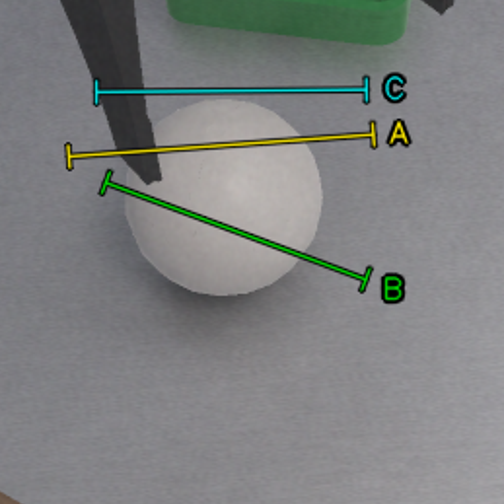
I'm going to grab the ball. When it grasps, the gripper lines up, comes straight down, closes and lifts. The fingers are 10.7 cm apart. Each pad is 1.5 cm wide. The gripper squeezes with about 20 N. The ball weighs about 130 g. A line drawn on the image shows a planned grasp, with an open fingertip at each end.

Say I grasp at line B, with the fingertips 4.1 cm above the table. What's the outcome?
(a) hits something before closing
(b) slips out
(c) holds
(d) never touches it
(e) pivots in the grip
c
